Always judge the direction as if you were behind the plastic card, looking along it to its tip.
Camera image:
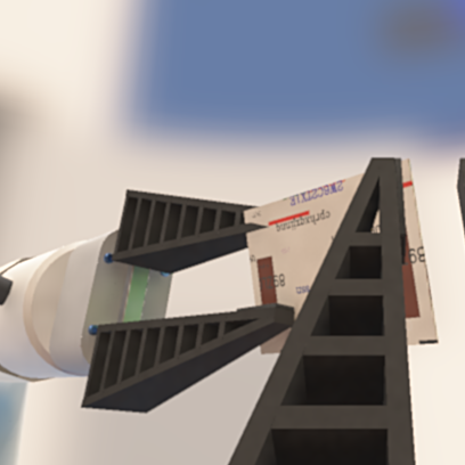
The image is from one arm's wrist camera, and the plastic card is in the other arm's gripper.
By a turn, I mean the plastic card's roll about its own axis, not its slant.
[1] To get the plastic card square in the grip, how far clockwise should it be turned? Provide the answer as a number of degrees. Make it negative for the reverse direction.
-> -17
